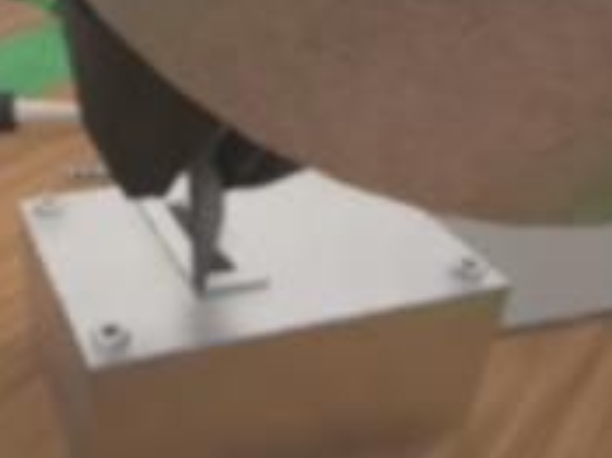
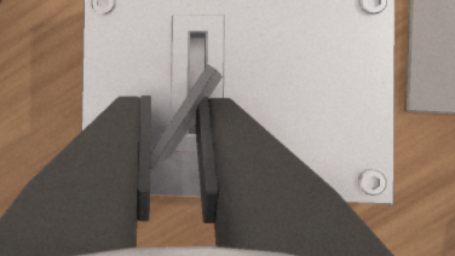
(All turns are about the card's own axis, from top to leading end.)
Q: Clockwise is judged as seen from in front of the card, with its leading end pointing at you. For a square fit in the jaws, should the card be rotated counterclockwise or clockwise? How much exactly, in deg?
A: clockwise, 32°

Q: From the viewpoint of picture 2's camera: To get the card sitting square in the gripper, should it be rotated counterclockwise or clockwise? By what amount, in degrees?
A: counterclockwise, 32°

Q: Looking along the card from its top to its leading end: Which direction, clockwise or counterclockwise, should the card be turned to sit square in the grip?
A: counterclockwise
